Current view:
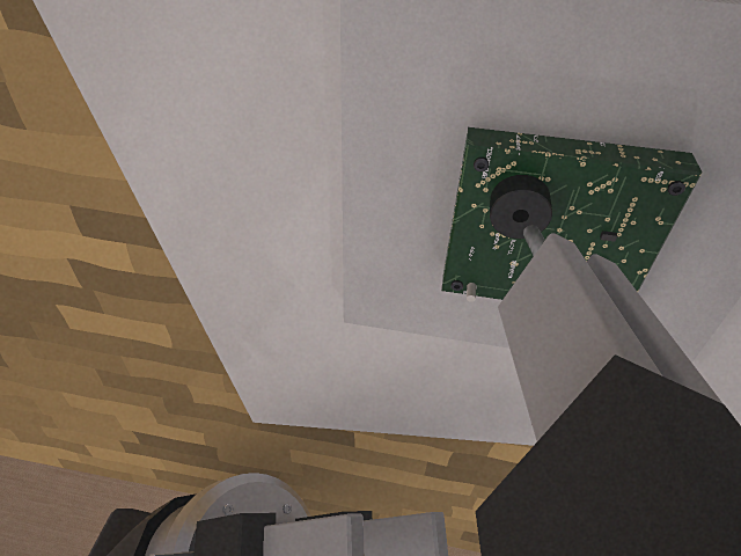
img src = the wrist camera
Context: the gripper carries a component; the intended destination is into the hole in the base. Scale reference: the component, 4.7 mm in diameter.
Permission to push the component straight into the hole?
Not yet. Tilt the component's rear end 10° left and 13° farther from the camera, pivoting on its tip. Move the component 2.8 mm left and 2.1 mm farther from the camera. Then push it straight in.

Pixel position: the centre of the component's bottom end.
x=531, y=232

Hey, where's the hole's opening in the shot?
x=520, y=216

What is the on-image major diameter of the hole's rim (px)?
17

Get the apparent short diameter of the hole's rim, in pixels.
13

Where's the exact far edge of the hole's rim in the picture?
x=521, y=222

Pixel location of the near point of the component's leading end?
x=530, y=225

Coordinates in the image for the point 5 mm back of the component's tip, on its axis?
x=535, y=239

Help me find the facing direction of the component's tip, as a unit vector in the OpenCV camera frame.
[0.05, -0.47, 0.88]

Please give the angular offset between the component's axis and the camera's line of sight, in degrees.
27

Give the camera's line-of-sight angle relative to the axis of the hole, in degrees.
36

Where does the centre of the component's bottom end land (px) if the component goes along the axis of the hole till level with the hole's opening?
x=529, y=209

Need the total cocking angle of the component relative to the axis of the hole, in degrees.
16
